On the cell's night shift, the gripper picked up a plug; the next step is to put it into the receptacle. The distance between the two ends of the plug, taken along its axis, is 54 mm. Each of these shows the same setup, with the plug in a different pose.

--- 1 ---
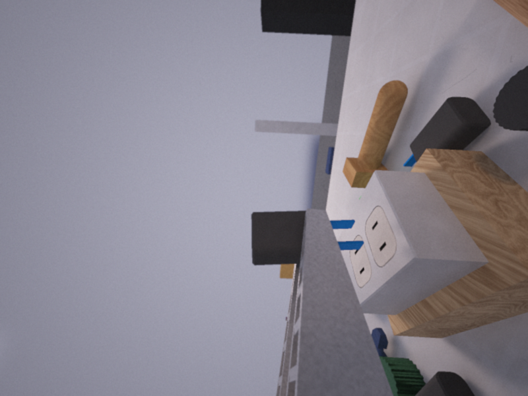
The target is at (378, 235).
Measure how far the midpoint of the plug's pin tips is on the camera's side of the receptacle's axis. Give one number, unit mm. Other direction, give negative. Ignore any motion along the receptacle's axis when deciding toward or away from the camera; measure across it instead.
0.1
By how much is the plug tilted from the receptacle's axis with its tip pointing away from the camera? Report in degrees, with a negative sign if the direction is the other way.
2
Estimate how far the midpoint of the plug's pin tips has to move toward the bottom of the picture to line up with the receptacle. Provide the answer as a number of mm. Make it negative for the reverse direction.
0.1
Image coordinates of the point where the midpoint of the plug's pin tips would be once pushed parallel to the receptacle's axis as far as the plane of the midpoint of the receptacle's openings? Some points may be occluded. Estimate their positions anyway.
(378, 235)
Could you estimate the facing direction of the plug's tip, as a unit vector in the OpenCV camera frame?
[1.00, -0.03, 0.04]

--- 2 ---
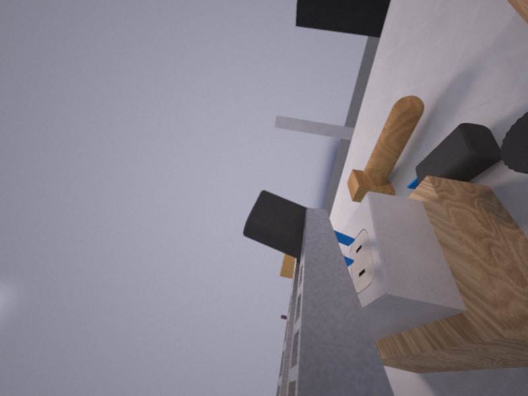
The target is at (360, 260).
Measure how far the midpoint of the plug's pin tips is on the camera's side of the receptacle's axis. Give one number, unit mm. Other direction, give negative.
-1.8
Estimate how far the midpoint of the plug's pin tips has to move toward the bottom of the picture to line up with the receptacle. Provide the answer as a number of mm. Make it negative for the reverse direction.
2.7
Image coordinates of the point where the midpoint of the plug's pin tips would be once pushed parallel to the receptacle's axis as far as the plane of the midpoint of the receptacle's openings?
(359, 254)
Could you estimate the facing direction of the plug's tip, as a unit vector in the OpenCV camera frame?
[0.92, 0.38, -0.06]

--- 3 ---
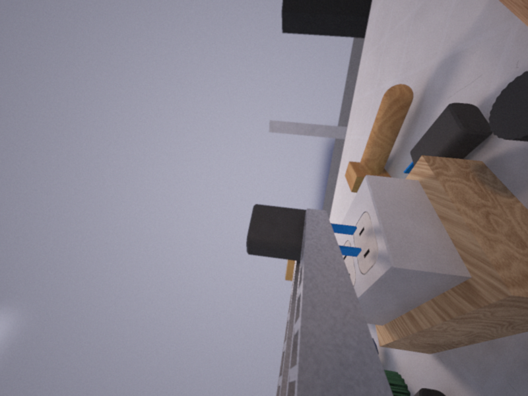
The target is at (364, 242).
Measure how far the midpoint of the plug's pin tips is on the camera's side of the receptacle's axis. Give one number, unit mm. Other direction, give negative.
0.0
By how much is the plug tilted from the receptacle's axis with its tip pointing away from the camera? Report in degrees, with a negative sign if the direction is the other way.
0
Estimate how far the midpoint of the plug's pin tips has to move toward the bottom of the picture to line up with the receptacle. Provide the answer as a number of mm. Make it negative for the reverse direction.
0.0
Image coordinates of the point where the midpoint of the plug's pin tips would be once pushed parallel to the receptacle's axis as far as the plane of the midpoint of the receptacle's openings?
(364, 242)
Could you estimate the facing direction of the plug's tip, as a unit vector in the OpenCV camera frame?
[0.99, 0.11, -0.06]

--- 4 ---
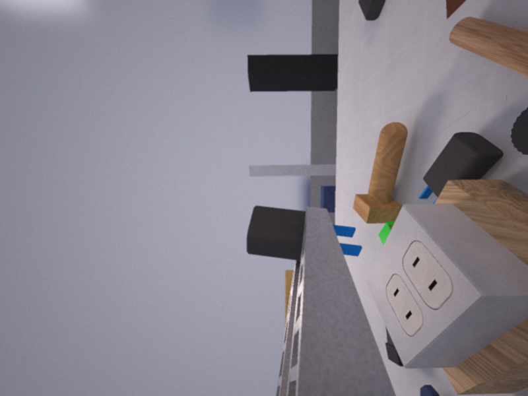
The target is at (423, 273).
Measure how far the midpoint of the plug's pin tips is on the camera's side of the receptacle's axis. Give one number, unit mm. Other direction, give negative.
-1.0
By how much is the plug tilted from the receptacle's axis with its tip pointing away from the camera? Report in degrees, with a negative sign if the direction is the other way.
-2
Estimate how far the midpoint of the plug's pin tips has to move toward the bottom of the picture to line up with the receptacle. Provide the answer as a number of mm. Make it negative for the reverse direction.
15.5
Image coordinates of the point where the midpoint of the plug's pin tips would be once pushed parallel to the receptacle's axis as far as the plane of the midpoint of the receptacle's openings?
(415, 240)
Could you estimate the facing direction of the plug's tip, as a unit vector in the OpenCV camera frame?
[0.99, 0.11, -0.06]

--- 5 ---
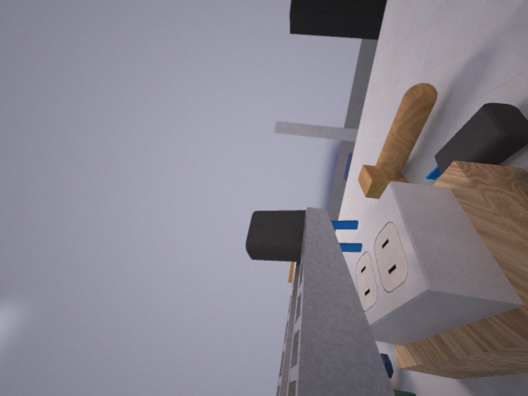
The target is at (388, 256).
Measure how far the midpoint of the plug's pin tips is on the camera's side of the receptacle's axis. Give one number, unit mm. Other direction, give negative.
-4.5
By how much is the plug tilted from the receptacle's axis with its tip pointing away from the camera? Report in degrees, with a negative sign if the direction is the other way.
-12
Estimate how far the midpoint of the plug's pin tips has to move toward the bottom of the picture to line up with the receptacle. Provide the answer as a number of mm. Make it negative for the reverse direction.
7.2
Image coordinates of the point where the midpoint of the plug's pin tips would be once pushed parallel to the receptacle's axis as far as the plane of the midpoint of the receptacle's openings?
(384, 239)
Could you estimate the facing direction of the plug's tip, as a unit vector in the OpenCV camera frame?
[0.97, -0.03, -0.26]

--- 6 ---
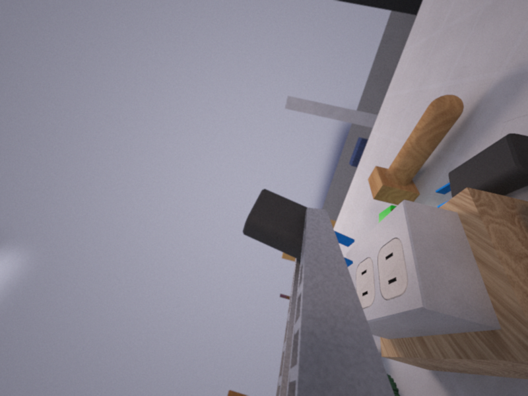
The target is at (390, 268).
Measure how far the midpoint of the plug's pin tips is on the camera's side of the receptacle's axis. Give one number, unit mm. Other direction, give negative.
1.5
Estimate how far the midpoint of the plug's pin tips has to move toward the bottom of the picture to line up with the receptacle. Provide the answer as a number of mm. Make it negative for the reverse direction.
1.9
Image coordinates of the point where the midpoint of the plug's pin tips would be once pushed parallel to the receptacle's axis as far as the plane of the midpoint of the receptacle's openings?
(392, 264)
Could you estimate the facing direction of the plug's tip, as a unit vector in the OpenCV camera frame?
[0.91, 0.40, -0.06]

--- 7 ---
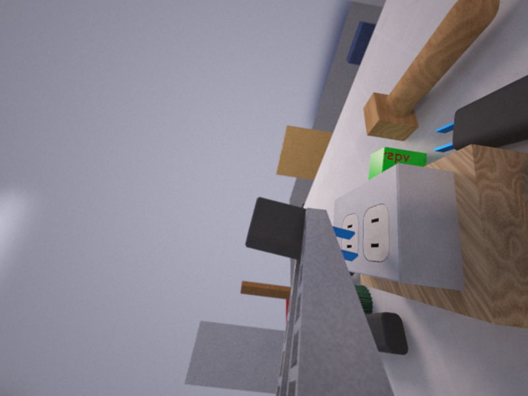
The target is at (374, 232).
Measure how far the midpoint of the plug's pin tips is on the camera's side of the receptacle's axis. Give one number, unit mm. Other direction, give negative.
-1.8
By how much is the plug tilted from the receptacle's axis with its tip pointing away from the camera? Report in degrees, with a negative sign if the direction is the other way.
0
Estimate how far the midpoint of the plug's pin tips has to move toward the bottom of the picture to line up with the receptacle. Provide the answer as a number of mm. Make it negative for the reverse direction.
-8.3
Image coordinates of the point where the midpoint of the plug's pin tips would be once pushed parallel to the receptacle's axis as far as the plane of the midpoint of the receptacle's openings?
(371, 248)
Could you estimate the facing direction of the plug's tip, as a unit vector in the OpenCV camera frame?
[0.97, 0.25, 0.02]

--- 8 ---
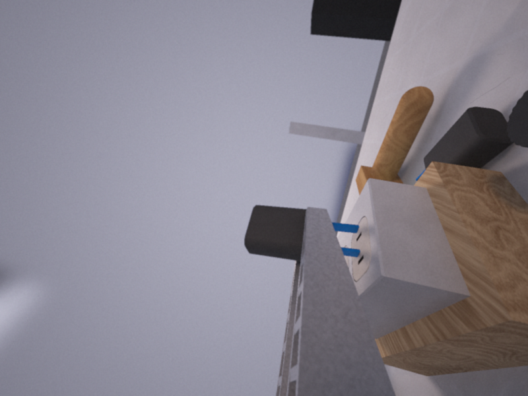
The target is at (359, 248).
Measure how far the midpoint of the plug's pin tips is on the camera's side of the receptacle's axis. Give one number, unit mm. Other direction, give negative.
-0.6
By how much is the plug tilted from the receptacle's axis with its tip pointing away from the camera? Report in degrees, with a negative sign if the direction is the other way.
-8
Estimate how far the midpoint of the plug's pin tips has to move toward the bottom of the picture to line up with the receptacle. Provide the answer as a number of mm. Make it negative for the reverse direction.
3.2
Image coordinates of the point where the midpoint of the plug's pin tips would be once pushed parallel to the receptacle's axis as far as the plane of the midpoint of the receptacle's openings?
(360, 241)
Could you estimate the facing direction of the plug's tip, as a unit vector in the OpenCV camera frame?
[0.96, 0.07, -0.26]
